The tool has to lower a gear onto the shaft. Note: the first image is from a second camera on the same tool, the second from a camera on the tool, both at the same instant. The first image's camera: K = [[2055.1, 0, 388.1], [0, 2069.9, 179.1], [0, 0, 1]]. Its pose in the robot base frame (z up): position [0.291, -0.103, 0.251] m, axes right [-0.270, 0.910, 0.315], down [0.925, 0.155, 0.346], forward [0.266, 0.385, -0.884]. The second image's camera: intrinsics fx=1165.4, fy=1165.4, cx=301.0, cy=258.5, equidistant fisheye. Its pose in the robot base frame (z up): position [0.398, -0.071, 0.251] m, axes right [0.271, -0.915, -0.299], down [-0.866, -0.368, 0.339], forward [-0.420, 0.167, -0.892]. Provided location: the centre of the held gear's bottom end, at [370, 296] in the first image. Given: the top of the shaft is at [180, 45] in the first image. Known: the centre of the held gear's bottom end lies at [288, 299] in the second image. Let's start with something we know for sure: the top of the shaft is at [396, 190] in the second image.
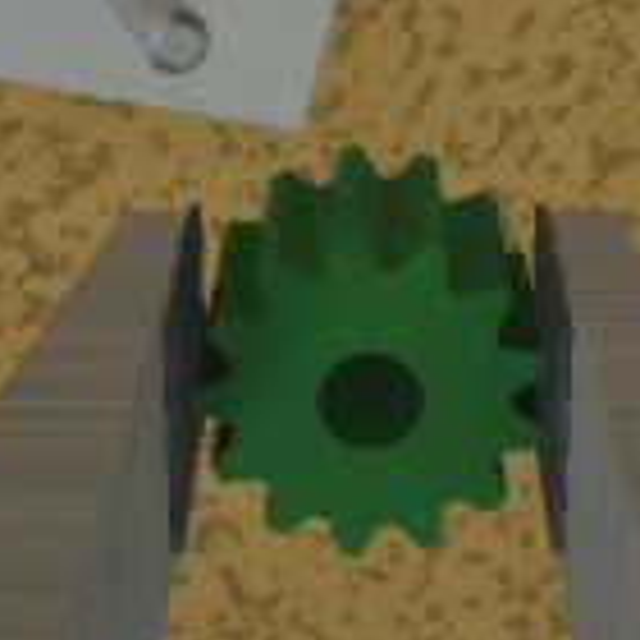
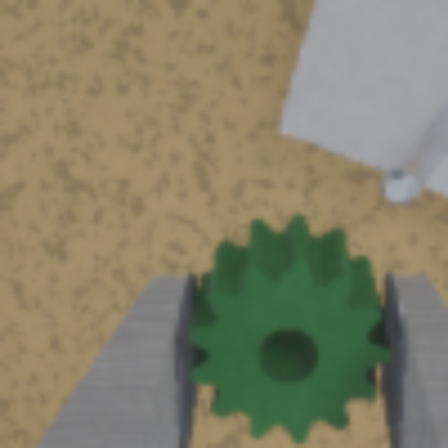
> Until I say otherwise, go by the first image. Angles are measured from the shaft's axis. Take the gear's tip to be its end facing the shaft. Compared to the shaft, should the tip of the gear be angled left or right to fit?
Left.
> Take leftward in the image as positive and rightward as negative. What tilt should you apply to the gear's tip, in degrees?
18°
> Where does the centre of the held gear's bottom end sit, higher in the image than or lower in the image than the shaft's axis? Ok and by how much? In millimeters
Lower, 2.0 mm
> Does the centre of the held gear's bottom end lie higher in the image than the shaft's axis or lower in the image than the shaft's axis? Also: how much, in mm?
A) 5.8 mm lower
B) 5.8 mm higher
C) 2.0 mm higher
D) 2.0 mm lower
D
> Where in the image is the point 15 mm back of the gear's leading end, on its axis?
[370, 397]
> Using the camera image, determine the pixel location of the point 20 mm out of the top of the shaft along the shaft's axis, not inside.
[235, 117]
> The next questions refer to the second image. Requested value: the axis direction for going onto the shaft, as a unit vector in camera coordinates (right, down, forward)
[0.30, -0.34, 0.89]
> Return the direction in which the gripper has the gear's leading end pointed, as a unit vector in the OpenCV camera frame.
[-0.01, -0.36, 0.93]
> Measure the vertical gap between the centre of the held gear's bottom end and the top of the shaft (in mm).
52.3 mm
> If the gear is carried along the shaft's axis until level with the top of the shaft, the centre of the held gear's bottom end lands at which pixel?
[389, 178]
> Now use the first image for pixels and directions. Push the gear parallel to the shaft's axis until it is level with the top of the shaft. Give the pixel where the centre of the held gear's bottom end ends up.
[193, 66]
